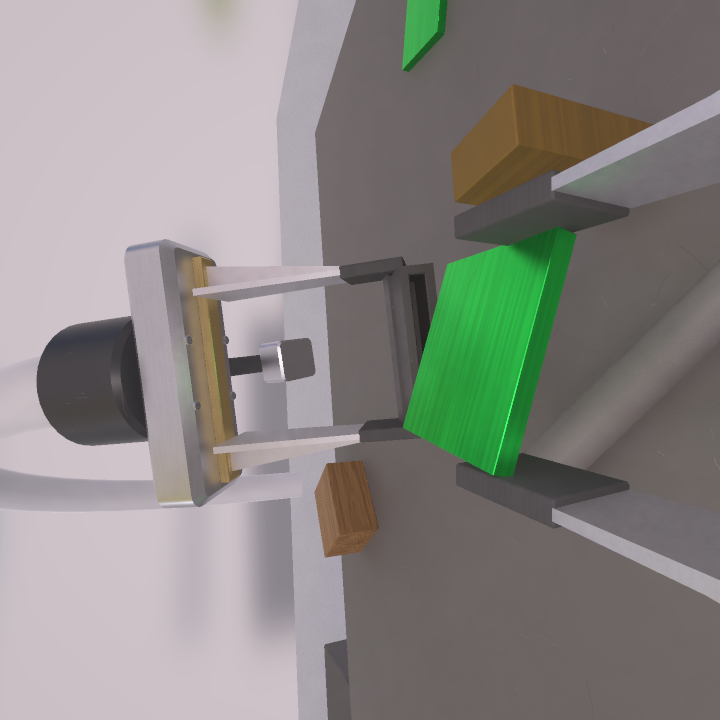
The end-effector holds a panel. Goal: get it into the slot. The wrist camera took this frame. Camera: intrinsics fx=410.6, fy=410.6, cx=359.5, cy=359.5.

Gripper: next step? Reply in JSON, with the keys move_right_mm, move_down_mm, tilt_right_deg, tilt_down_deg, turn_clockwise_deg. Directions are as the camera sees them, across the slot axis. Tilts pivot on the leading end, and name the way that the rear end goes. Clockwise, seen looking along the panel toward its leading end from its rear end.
{"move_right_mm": 3.9, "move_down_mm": -0.5, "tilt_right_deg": -13, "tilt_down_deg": -2, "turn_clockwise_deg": -23}
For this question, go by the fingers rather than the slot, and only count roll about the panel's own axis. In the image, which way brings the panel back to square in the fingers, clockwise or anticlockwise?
anticlockwise
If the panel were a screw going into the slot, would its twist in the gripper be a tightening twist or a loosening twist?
It would be a tightening twist of 16 degrees.
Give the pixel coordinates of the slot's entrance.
[425, 346]
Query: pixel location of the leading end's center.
[431, 347]
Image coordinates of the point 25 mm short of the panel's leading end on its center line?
[468, 349]
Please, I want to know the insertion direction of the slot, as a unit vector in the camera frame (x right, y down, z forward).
[-0.08, -0.02, 1.00]
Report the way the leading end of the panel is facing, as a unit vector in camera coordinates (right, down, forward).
[-0.30, -0.05, 0.95]
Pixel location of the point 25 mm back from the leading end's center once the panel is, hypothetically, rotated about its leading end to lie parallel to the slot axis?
[452, 346]
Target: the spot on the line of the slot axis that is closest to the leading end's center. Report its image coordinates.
[442, 346]
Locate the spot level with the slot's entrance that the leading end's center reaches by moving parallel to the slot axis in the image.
[416, 348]
